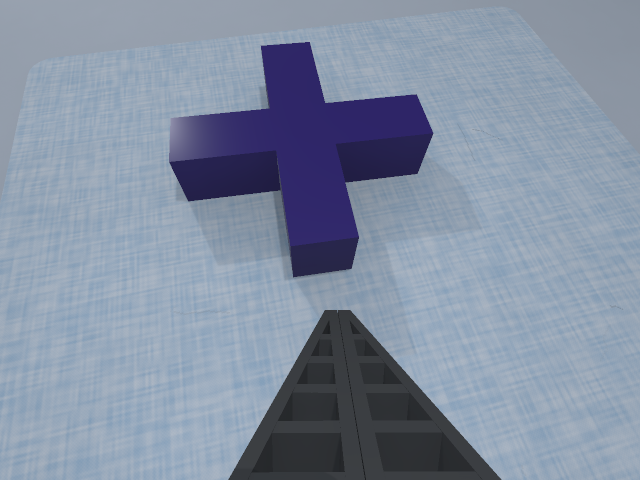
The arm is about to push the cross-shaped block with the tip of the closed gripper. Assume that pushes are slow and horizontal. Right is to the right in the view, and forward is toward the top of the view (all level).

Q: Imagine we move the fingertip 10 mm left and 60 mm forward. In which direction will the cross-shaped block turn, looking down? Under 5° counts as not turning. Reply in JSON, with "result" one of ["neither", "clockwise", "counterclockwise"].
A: {"result": "neither"}

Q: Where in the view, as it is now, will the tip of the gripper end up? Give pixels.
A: (312, 187)

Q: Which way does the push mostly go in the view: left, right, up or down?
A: up

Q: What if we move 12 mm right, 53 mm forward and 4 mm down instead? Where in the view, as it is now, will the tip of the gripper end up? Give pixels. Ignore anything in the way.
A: (361, 206)
